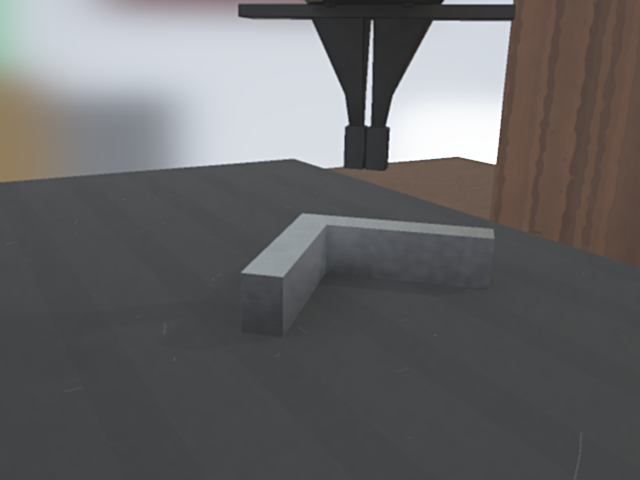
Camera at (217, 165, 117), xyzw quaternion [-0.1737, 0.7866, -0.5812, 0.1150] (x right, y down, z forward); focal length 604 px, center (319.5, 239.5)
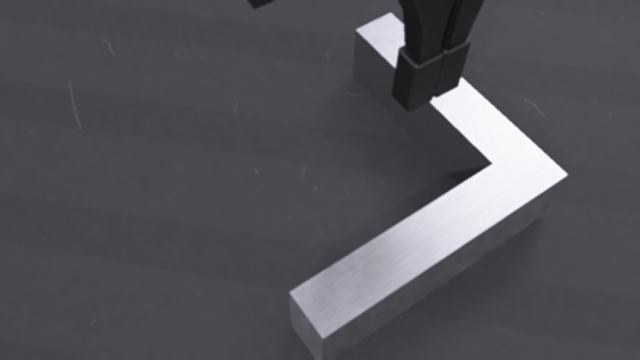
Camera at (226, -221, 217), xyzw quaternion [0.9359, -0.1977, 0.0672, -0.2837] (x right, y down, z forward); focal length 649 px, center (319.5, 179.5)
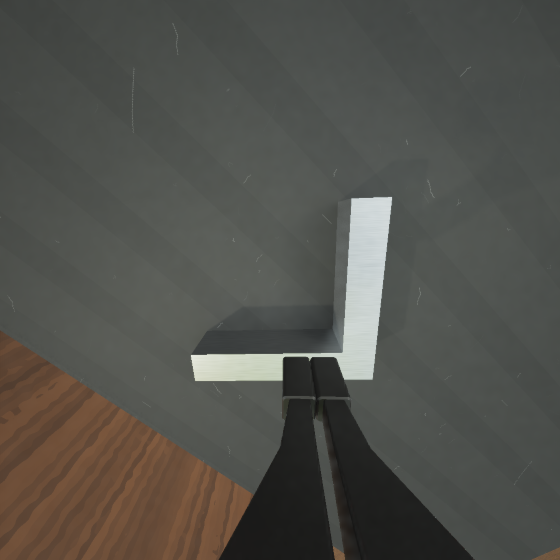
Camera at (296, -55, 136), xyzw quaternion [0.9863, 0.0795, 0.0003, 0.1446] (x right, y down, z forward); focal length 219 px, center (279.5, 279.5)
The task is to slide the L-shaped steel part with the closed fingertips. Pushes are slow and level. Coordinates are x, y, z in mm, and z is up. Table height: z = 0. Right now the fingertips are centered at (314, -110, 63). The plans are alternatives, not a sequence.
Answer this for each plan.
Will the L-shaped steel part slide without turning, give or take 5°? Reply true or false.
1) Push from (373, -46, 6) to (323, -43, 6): false
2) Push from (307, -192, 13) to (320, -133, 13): true
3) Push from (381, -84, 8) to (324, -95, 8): false
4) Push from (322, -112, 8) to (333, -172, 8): true
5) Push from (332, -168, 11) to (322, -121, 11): true
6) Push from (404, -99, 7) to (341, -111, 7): true
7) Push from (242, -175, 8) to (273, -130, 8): false
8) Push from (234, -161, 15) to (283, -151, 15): false
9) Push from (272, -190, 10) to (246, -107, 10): false
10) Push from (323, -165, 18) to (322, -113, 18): true
